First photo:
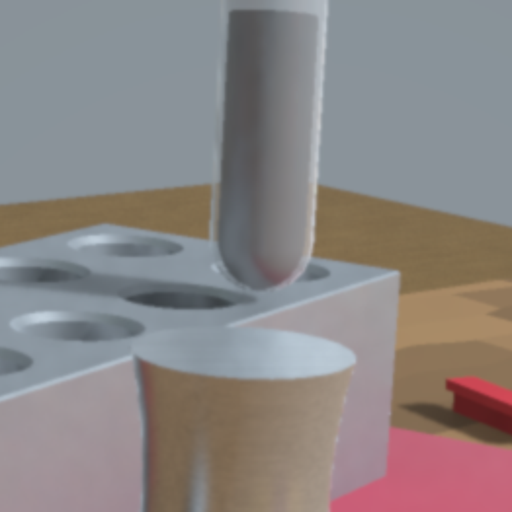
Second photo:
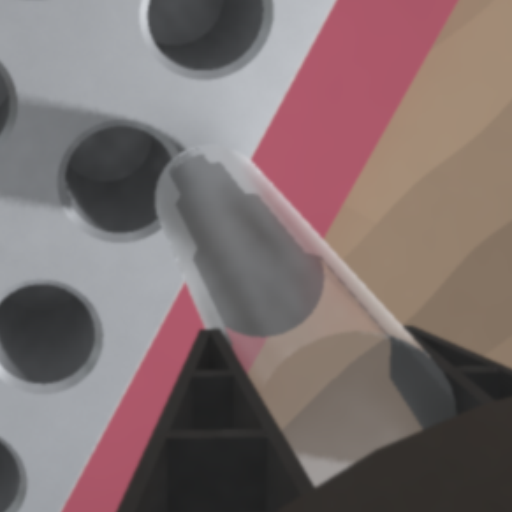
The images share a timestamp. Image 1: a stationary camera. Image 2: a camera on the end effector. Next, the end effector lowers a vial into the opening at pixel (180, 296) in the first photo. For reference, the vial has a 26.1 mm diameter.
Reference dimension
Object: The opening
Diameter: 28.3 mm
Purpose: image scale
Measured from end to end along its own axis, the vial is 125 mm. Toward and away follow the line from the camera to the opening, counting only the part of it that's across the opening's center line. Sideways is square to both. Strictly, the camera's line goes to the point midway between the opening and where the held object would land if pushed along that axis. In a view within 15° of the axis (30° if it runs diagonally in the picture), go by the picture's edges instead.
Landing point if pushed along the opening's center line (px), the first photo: (258, 301)

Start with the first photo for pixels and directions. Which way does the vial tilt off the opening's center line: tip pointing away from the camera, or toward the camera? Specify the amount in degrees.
0°
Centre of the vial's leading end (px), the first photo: (258, 290)
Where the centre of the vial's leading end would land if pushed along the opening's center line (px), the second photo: (200, 183)
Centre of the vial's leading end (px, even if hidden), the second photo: (202, 186)

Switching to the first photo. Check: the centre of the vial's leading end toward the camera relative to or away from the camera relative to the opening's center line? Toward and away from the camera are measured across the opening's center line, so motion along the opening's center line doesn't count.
Toward
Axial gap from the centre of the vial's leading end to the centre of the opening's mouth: 2.9 mm
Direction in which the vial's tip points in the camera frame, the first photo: [-0.06, 0.96, 0.28]
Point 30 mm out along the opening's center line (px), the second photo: (132, 215)
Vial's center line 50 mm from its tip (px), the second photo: (241, 248)
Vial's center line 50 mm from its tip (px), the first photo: (269, 93)
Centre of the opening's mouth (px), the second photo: (120, 182)

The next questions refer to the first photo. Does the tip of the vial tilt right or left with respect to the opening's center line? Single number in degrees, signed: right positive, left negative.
0
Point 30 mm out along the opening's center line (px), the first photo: (185, 179)

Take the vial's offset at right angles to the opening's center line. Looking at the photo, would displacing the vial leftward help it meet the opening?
Yes

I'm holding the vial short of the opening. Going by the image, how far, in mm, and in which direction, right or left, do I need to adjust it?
19.8 mm, left
